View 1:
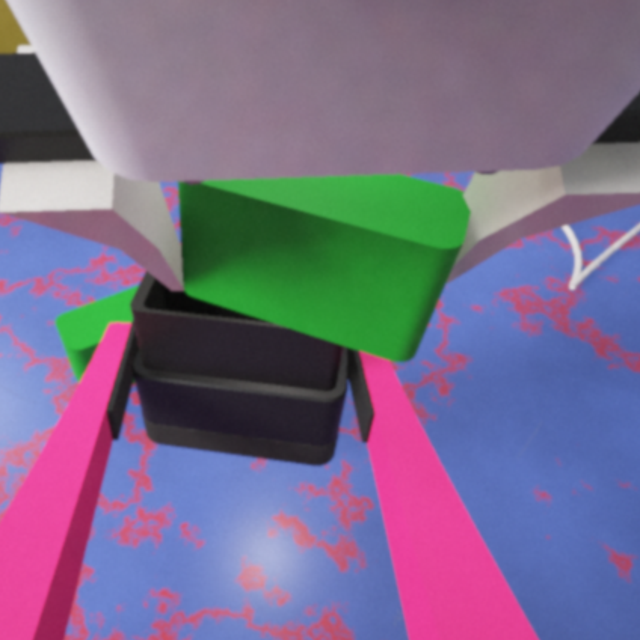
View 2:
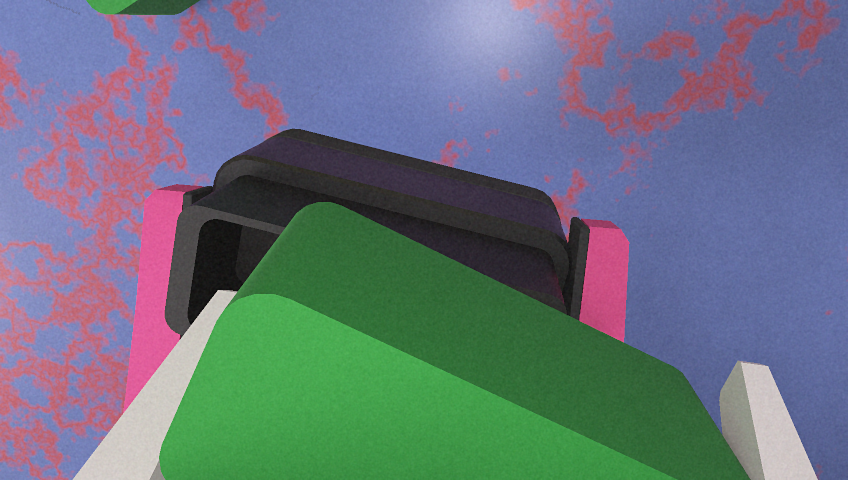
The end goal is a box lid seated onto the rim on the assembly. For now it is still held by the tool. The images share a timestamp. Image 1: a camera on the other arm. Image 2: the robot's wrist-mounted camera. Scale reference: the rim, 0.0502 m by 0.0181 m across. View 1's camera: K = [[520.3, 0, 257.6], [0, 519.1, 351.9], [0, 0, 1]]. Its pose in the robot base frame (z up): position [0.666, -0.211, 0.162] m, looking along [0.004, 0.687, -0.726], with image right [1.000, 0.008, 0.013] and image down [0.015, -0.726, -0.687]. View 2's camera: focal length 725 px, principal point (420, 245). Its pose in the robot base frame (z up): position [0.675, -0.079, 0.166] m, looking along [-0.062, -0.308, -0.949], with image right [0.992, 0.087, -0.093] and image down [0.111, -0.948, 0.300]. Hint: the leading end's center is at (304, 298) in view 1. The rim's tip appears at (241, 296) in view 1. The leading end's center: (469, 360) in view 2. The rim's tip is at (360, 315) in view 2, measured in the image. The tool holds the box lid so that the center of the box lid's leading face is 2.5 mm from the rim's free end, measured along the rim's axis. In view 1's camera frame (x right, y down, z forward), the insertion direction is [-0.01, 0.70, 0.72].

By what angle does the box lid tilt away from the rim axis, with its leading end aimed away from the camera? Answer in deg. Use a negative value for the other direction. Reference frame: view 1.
1
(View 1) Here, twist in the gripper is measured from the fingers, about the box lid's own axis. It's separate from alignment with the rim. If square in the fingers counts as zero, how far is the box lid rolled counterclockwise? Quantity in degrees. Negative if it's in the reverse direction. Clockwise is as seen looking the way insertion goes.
-22
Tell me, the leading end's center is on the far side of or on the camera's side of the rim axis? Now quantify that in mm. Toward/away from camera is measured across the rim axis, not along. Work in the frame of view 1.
Camera's side, 3 mm
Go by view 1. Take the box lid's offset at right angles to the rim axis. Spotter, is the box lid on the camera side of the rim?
Yes
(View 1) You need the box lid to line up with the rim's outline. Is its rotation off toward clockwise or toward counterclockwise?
It's off toward clockwise.
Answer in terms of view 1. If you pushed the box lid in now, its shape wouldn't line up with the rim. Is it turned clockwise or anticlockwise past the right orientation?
It's turned clockwise past it.
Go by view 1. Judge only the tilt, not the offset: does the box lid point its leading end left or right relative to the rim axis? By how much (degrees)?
Left, 3°
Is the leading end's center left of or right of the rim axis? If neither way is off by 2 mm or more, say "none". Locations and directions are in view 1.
Right
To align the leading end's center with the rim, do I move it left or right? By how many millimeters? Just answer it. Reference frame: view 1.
Left, 15 mm
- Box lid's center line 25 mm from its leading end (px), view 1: (320, 201)
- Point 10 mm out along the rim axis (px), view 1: (241, 261)
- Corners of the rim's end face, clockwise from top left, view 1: (149, 263), (349, 284), (347, 334), (126, 309)
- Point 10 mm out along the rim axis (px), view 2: (345, 348)
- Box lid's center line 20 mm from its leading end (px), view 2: (474, 454)
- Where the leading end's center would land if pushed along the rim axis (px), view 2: (470, 352)
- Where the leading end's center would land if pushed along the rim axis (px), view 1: (303, 306)
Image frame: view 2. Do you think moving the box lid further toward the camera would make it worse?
No
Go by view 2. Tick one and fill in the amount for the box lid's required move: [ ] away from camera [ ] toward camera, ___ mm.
Toward camera, 1 mm
